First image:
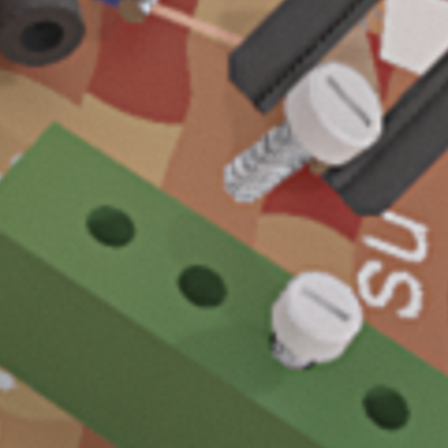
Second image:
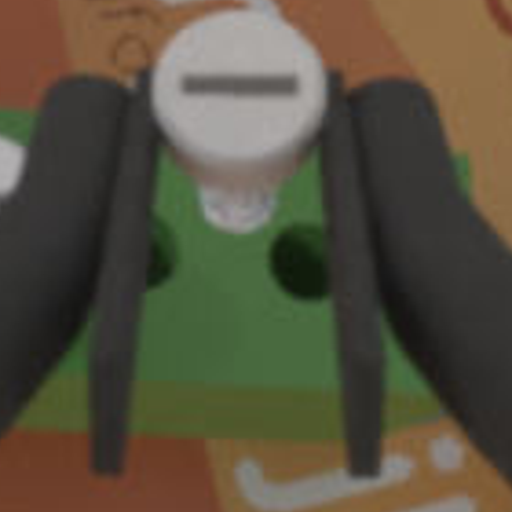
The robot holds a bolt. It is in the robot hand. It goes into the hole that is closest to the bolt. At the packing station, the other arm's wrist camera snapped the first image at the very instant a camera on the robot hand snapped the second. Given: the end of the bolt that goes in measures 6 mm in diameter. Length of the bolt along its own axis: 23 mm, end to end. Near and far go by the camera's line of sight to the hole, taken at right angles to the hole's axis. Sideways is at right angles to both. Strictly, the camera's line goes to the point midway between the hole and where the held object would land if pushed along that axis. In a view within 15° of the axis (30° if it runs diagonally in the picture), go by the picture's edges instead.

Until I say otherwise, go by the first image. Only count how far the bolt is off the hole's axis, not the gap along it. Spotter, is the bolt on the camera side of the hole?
No
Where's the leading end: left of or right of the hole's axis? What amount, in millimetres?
3 mm left
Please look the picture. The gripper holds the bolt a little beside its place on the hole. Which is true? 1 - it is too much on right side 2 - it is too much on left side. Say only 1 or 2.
2
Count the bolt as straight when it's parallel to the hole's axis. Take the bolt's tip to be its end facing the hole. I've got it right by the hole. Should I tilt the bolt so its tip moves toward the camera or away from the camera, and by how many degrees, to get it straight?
Tip toward the camera, 3°
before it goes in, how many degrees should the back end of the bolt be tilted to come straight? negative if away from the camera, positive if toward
-3°
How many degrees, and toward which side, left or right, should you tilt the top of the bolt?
18 degrees, left
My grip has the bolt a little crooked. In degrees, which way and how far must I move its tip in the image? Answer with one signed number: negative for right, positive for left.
-18°
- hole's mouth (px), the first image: (202, 286)
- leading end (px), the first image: (240, 182)
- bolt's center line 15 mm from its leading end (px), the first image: (310, 130)
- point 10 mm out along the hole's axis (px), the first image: (227, 244)
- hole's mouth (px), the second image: (138, 249)
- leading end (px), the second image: (238, 197)
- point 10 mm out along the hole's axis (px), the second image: (170, 217)
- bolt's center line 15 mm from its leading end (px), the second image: (239, 128)
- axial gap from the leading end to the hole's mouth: 20 mm
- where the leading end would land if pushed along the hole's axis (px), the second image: (167, 262)
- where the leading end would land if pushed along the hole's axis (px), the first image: (190, 272)
